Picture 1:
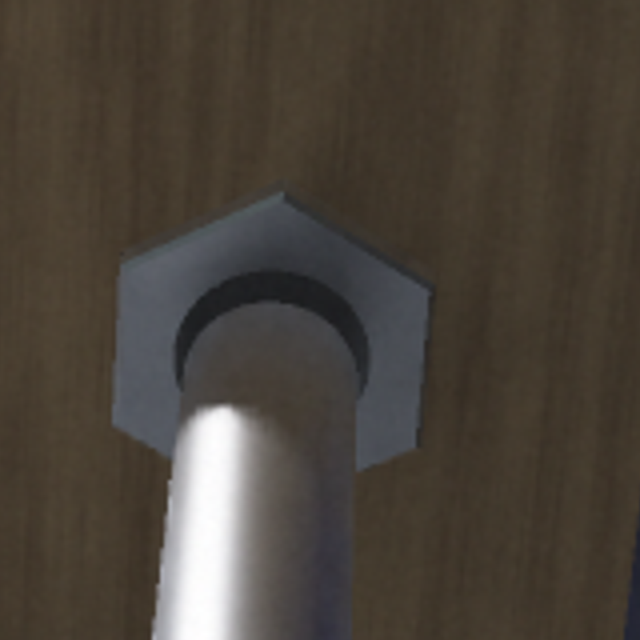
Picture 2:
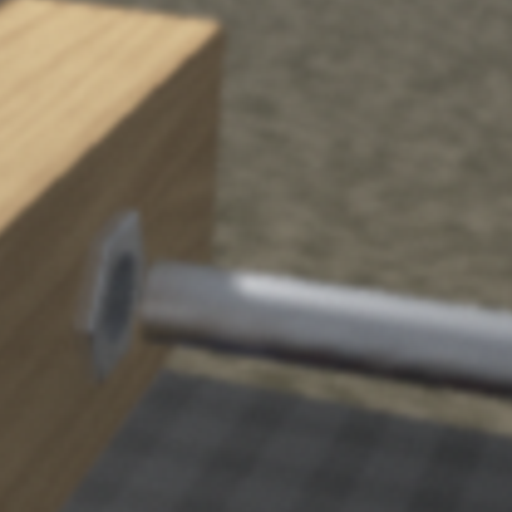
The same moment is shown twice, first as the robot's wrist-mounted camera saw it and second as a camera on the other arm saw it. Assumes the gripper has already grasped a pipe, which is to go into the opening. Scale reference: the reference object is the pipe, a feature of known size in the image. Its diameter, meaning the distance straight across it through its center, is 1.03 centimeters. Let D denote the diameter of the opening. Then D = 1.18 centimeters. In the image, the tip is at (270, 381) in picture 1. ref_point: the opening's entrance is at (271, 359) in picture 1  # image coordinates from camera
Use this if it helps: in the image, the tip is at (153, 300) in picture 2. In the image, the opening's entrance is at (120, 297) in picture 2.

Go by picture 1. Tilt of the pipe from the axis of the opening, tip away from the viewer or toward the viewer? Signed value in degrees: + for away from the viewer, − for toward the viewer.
0
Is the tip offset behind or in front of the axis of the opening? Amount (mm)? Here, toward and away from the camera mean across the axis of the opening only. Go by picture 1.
1 mm in front
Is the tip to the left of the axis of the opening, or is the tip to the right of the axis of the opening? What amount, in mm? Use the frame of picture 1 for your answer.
0 mm
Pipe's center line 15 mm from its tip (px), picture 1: (261, 501)
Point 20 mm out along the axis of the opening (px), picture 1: (260, 519)
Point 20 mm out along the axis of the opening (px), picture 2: (276, 322)
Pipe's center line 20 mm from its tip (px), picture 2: (310, 325)
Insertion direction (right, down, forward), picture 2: [-0.98, -0.13, 0.16]
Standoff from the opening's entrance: 4 mm
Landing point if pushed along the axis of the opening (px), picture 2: (121, 295)
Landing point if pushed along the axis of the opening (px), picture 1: (272, 351)
